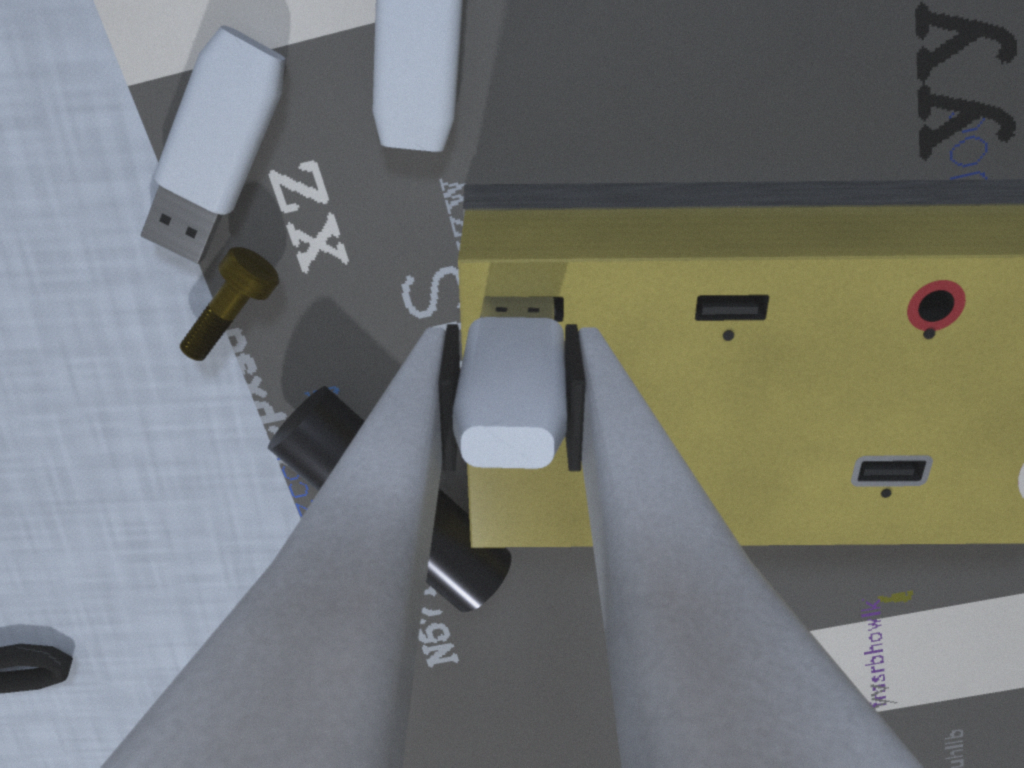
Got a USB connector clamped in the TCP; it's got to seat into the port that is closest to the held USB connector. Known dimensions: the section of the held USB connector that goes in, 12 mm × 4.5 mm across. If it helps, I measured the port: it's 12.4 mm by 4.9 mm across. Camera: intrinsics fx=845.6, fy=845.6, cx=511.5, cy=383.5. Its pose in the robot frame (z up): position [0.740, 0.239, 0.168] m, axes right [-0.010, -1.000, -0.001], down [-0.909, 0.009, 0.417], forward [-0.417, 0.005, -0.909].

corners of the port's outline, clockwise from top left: [491, 297], [564, 296], [563, 322], [492, 322]
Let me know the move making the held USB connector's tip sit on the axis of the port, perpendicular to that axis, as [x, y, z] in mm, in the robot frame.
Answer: [-0.5, -1.6, -0.1]
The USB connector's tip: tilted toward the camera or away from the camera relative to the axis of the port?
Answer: away
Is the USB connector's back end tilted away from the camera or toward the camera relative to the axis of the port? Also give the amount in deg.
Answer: toward, 2°
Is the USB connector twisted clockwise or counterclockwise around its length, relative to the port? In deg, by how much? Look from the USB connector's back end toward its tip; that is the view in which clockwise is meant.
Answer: clockwise, 1°
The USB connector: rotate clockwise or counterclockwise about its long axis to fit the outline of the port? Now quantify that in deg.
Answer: counterclockwise, 1°
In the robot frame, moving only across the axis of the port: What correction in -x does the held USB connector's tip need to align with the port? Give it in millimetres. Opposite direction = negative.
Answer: +0.5
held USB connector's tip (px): [518, 308]
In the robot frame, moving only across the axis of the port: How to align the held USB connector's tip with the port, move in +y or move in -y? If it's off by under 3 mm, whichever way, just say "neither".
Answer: neither
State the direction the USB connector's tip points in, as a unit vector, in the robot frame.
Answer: [0.08, -0.04, -1.00]
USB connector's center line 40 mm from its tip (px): [508, 433]
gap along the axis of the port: 0.4 mm
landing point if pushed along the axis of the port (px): [518, 307]
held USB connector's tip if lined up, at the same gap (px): [527, 310]
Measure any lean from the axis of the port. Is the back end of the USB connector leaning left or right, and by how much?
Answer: Left, 2°
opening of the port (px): [527, 309]
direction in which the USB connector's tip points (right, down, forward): [0.04, -0.49, 0.87]
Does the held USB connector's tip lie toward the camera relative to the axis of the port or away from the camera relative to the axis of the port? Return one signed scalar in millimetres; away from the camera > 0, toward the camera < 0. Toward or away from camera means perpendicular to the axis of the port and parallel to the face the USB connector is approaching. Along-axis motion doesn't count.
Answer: -0.5
